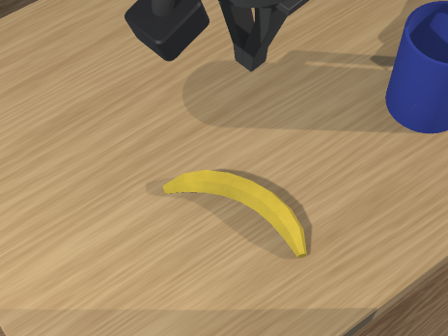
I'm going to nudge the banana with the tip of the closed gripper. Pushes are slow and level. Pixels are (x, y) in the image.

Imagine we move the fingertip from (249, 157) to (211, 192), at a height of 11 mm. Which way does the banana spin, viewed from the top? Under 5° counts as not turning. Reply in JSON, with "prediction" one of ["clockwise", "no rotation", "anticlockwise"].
{"prediction": "anticlockwise"}
